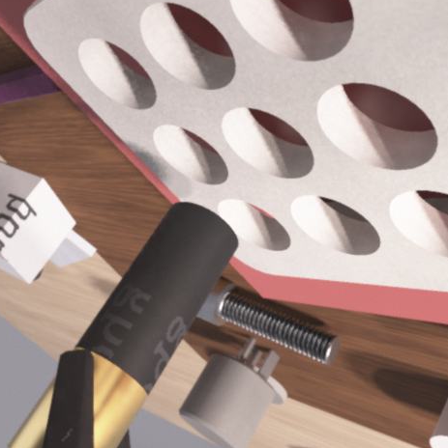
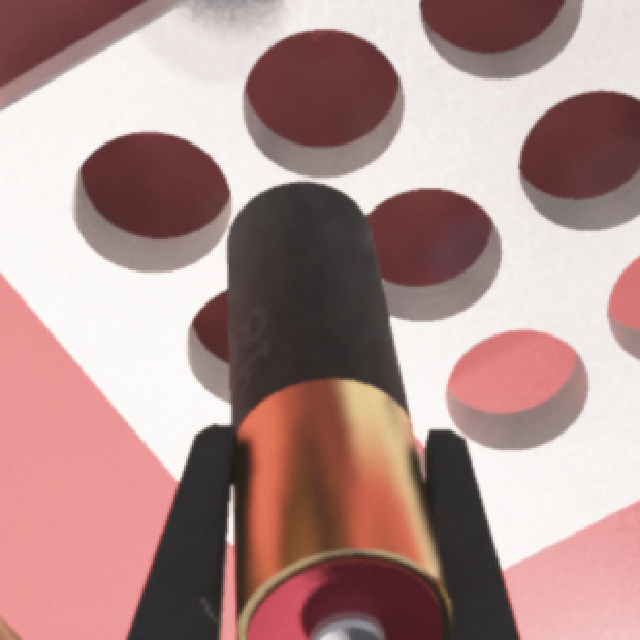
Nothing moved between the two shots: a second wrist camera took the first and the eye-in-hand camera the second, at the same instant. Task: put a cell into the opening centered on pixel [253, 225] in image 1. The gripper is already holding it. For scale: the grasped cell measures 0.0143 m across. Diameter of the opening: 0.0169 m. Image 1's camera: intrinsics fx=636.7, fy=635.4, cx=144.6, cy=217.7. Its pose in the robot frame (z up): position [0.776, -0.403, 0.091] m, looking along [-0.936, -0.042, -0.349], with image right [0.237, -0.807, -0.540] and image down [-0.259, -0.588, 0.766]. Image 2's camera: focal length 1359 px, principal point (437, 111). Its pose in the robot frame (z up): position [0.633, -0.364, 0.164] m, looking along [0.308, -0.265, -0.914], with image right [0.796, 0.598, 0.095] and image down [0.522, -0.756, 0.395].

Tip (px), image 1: (204, 226)
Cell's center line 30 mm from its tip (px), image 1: (115, 364)
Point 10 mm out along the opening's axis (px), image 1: (229, 264)
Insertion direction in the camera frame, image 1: [0.54, -0.77, 0.35]
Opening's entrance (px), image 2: (151, 204)
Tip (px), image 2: (299, 242)
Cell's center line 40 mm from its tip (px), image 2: (333, 529)
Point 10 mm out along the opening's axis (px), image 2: (141, 250)
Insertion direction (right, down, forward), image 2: [-0.09, -0.39, 0.91]
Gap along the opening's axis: 11.6 mm
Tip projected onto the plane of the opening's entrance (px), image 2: (299, 189)
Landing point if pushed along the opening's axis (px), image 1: (235, 179)

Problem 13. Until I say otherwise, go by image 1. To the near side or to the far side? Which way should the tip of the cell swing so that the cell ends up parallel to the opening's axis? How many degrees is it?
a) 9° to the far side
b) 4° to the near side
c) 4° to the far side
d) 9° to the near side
b

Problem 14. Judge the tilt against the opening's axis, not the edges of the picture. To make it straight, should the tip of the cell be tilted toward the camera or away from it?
The tip should be tilted 4° toward the camera.

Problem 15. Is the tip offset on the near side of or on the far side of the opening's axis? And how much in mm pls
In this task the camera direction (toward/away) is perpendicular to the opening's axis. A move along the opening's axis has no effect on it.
Near side, 13.4 mm

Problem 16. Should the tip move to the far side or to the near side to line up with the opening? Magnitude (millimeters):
Far side, 13.4 mm

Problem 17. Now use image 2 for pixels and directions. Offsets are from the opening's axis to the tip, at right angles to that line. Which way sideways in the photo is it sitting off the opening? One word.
right
